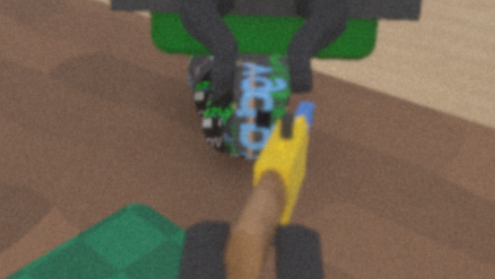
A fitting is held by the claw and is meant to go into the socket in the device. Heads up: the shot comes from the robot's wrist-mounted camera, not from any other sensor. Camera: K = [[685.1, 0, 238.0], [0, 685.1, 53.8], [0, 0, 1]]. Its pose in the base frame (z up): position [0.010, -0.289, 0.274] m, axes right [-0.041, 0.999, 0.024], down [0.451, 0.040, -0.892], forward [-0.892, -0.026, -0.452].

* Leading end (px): (307, 110)
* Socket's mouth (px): (263, 119)
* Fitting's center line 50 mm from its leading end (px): (266, 207)
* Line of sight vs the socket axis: 31°
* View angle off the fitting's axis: 20°
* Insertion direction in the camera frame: [0.04, -0.42, 0.90]
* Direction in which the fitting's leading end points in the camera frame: [0.23, -0.24, 0.94]
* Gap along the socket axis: 1.5 mm
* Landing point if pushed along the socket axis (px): (306, 107)
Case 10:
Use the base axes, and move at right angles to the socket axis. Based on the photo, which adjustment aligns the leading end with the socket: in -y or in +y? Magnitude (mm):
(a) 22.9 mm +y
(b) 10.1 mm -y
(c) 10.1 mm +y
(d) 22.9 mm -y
b
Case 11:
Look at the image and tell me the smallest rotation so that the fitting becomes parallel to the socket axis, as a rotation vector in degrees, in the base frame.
[0, 10, 11]
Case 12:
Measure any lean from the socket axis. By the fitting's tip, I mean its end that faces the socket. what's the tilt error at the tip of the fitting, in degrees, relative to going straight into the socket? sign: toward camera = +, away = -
-11°
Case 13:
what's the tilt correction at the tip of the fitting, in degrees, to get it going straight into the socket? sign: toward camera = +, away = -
+11°
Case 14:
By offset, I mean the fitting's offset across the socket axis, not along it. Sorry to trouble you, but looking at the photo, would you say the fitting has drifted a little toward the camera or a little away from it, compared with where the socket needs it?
toward
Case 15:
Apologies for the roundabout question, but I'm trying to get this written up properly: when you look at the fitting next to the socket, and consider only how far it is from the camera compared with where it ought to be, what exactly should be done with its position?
Move it farther from the camera
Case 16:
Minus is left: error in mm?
10.3 mm
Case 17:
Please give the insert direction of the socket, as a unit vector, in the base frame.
[-1.00, 0.00, -0.03]
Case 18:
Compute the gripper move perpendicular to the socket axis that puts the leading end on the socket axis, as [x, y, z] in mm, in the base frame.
[0.1, -10.1, -3.7]
